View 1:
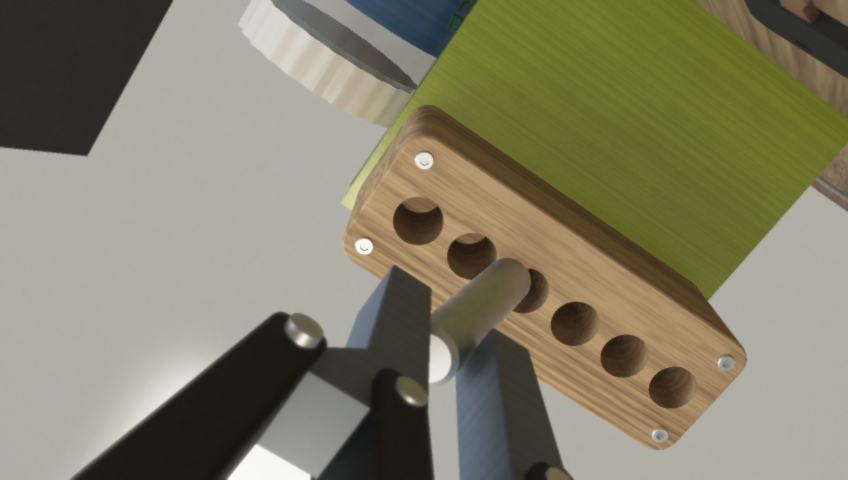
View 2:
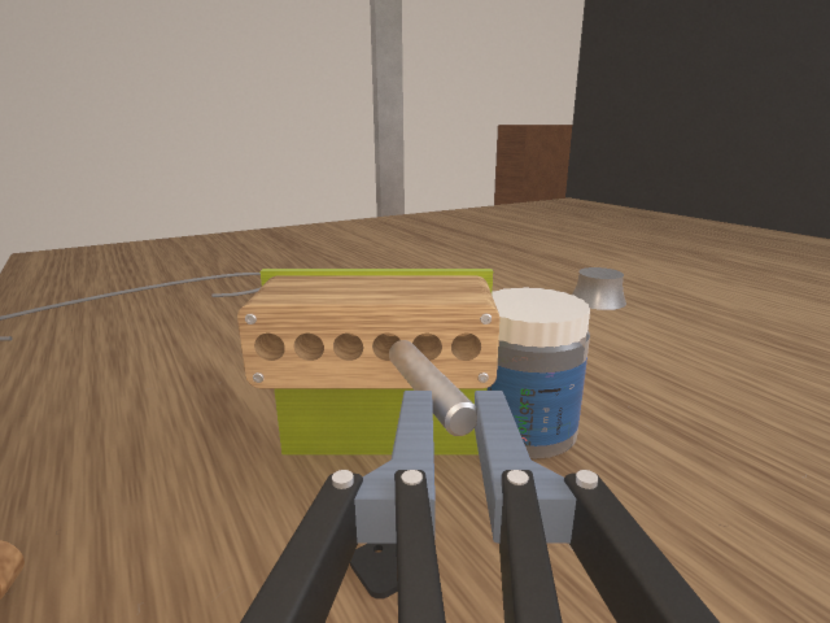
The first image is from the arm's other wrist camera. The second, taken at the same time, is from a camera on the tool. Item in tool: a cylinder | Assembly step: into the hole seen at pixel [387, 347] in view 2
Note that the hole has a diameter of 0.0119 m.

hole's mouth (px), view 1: (524, 290)
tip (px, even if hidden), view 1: (509, 279)
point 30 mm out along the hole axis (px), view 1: (538, 348)
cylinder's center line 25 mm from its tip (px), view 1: (480, 306)
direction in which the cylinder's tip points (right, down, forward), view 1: [0.33, -0.18, 0.93]
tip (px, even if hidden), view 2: (401, 352)
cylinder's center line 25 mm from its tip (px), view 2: (423, 376)
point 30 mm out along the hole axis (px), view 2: (381, 383)
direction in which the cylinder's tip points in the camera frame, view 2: [-0.34, -0.28, 0.90]
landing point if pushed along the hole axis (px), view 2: (401, 349)
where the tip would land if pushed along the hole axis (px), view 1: (508, 275)
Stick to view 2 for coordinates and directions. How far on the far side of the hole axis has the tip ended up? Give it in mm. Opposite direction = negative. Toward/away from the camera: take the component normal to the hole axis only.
0.3
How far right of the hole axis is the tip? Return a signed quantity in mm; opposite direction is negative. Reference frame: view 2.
5.6
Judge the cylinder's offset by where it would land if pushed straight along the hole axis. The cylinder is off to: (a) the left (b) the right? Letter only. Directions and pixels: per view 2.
b
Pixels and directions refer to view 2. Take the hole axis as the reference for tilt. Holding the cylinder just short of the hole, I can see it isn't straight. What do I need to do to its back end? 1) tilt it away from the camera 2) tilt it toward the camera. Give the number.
1
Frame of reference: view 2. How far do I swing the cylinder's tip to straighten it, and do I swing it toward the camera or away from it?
7°, toward the camera
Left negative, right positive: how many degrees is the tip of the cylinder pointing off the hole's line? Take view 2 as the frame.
-19°
